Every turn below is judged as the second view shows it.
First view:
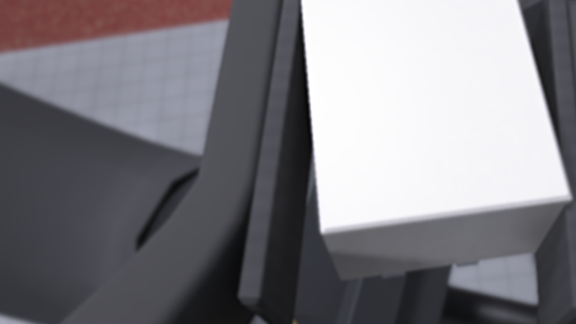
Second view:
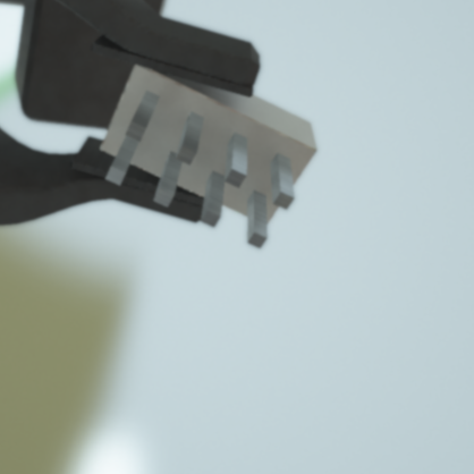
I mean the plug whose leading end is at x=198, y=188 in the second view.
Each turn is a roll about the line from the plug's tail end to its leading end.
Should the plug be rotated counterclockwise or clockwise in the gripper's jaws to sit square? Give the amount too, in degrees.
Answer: 10° counterclockwise

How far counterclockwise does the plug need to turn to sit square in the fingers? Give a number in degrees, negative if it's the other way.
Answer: 10
